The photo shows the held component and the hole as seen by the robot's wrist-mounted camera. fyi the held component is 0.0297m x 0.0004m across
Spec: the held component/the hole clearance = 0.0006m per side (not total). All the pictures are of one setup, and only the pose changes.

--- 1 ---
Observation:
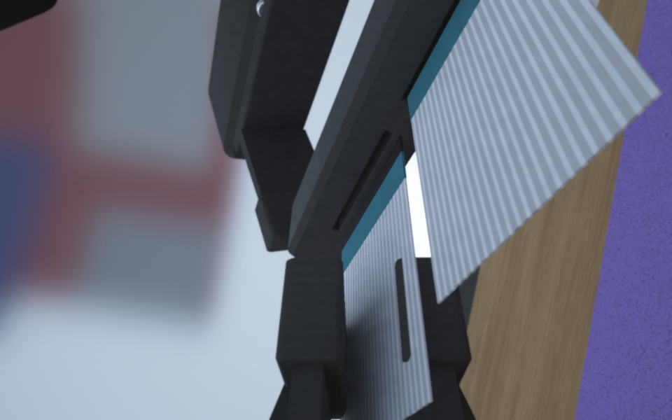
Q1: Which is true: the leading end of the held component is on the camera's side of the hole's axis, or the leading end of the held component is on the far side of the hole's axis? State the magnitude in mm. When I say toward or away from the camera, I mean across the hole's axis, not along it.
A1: Camera's side, 4 mm
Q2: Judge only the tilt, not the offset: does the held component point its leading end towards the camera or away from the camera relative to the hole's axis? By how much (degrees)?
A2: 0°
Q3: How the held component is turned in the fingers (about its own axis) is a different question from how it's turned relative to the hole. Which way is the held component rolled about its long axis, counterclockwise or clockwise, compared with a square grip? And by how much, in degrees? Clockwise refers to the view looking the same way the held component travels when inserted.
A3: Clockwise, 21°
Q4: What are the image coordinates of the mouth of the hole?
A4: (359, 187)
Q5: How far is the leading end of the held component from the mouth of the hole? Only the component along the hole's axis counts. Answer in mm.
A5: 5 mm

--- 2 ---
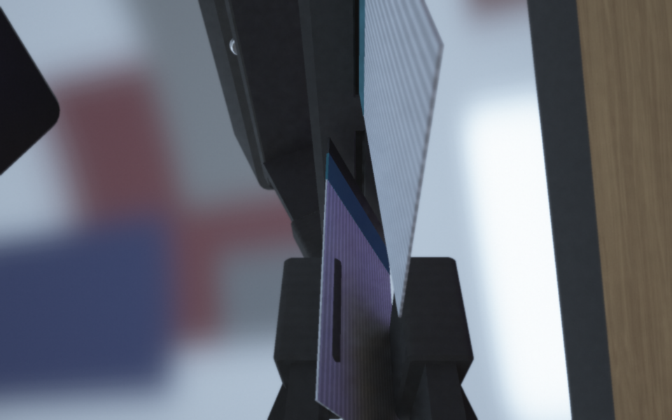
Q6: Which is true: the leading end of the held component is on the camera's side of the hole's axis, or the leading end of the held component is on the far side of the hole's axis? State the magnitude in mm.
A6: Camera's side, 2 mm
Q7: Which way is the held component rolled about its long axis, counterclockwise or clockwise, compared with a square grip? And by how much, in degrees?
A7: Counterclockwise, 22°
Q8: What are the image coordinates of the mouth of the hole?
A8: (360, 192)
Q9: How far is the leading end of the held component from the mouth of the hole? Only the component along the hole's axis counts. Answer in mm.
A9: 2 mm

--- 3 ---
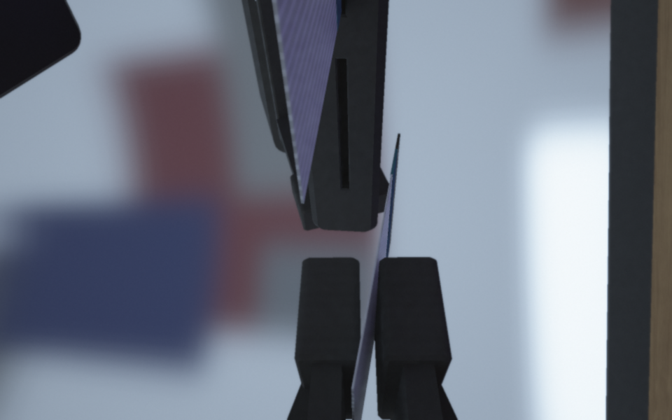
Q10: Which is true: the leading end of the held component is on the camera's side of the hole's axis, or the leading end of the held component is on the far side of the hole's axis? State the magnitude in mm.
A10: Far side, 8 mm
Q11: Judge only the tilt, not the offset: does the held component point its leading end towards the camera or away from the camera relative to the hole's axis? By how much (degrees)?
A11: Away, 1°
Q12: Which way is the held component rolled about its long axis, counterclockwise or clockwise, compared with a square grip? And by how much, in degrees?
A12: 0°
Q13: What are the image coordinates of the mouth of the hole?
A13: (343, 133)
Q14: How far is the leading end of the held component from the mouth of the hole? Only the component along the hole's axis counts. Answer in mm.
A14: 7 mm
